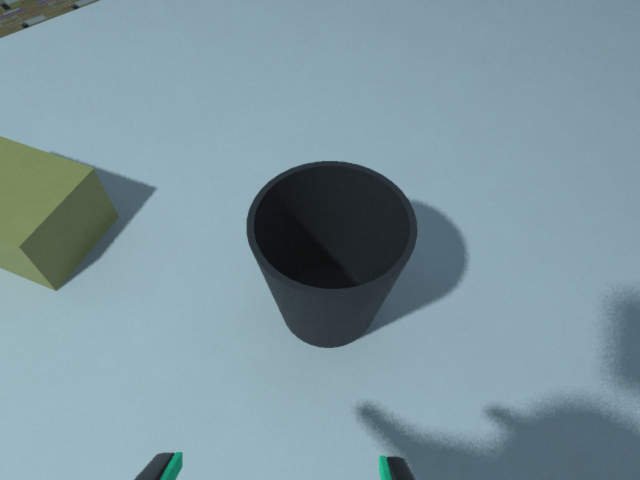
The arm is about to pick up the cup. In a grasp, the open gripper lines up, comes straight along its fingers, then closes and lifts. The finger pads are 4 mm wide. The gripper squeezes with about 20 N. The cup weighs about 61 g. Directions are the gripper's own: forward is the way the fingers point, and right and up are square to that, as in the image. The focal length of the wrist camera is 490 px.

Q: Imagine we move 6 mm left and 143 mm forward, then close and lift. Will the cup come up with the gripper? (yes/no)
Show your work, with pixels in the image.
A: Open fingertips: (243, 329) and (339, 331)
Their height above the table: 5 mm
Way in: a finger hits the cup at (341, 335).
Answer: no
